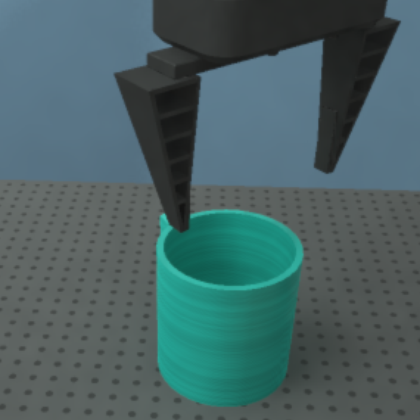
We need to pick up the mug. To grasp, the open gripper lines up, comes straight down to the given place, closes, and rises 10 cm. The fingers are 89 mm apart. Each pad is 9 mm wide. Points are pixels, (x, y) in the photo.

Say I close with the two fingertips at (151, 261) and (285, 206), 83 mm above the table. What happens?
The fingers miss it, and close on air.
